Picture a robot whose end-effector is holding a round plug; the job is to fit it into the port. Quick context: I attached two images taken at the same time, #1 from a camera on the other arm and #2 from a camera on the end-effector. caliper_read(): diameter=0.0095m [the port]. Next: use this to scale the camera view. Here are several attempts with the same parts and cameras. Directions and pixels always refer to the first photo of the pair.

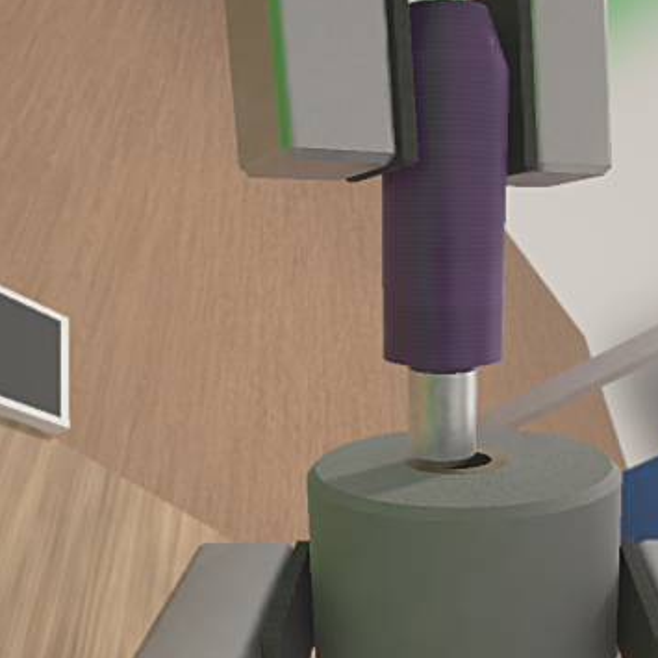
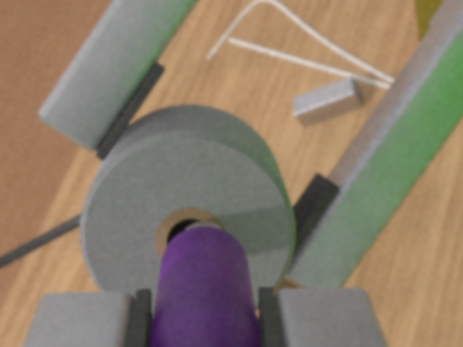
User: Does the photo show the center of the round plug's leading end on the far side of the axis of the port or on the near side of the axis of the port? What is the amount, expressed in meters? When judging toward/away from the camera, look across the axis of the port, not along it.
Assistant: near side, 0.0015 m
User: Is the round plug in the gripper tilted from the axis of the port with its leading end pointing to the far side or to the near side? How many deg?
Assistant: far side, 1.9 deg
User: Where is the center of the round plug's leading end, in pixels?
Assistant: [441, 460]

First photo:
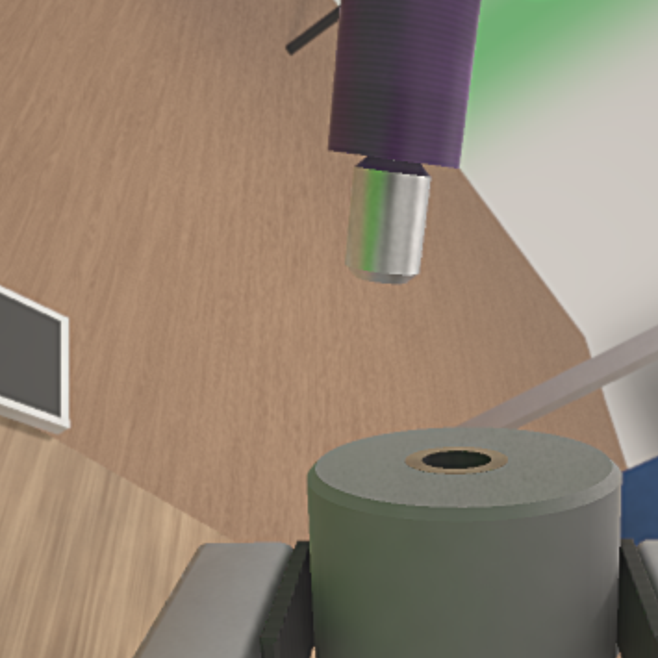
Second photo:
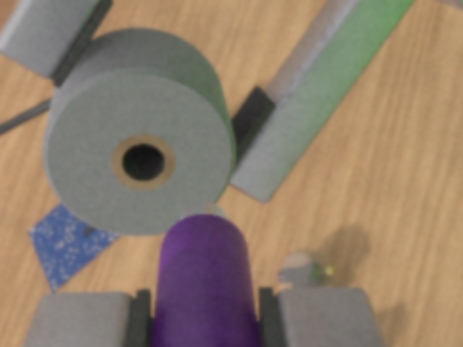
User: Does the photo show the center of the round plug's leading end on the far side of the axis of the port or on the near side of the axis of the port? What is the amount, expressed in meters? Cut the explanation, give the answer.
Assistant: near side, 0.0064 m
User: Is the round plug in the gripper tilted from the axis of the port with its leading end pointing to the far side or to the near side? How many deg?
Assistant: far side, 5.1 deg
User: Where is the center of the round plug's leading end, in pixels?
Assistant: [380, 279]

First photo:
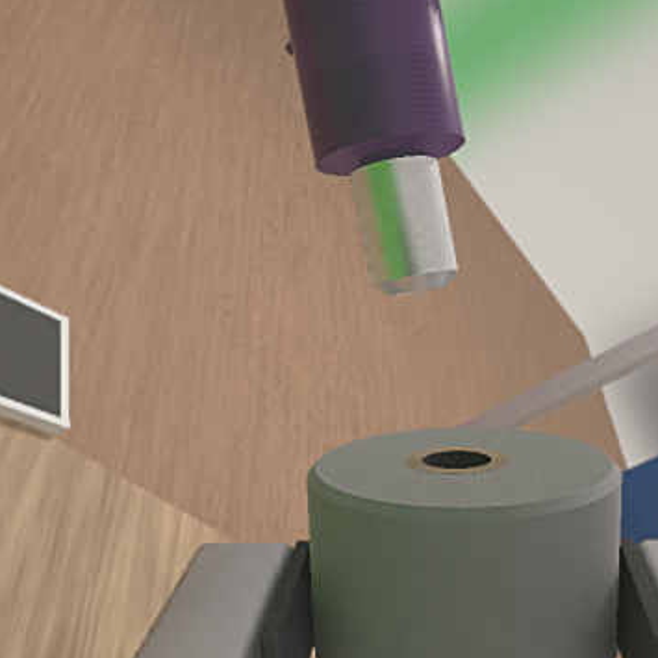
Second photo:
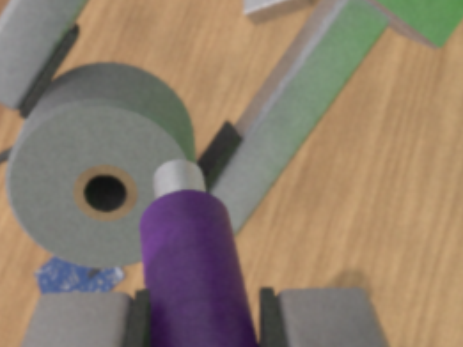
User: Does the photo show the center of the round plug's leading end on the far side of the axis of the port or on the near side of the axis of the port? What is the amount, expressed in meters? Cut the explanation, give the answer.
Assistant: near side, 0.0219 m
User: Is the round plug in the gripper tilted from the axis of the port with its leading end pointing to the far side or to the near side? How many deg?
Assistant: near side, 6.8 deg
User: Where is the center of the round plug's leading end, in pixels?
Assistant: [416, 291]

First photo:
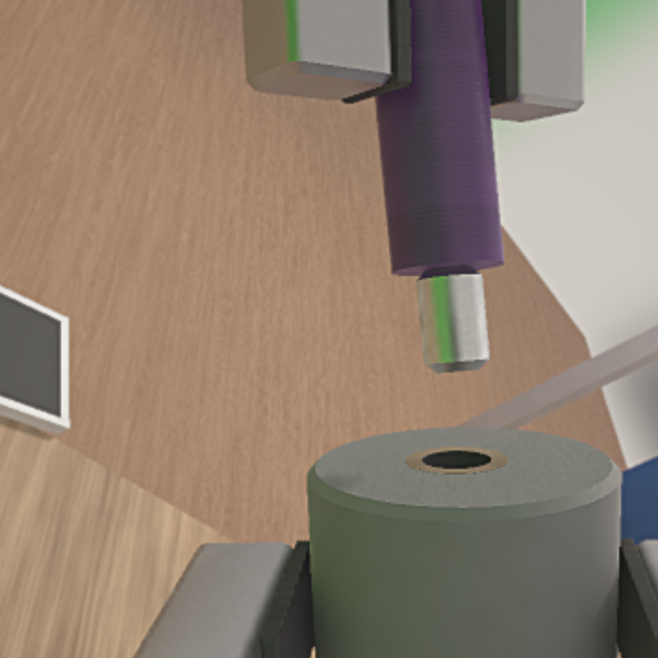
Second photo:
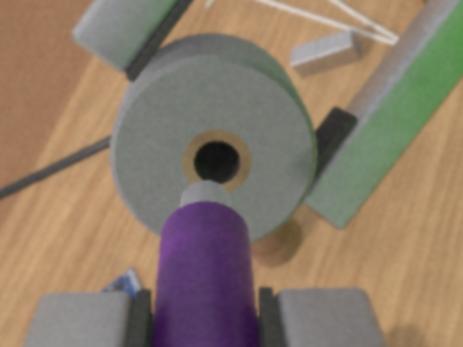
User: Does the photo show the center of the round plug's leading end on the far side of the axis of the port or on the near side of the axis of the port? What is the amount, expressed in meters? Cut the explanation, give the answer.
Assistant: far side, 0.0039 m
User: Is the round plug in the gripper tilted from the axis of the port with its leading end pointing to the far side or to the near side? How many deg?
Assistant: near side, 7.7 deg
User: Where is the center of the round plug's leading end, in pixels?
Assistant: [457, 371]

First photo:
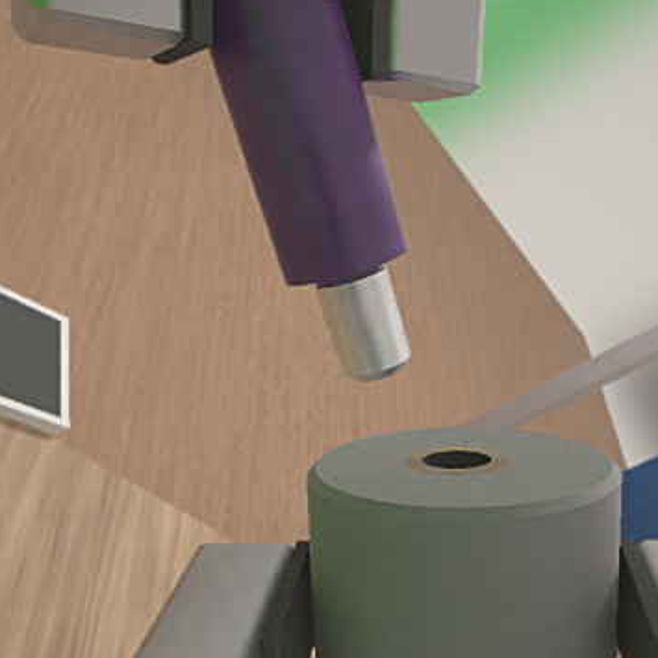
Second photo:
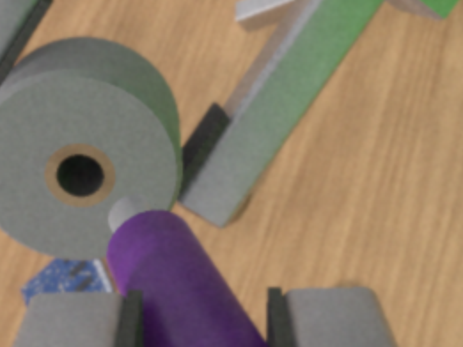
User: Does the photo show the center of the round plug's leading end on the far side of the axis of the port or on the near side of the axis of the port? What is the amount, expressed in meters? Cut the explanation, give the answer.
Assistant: near side, 0.0037 m
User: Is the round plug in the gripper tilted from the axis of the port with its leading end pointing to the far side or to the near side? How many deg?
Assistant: far side, 7.7 deg
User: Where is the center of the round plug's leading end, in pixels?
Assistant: [379, 372]
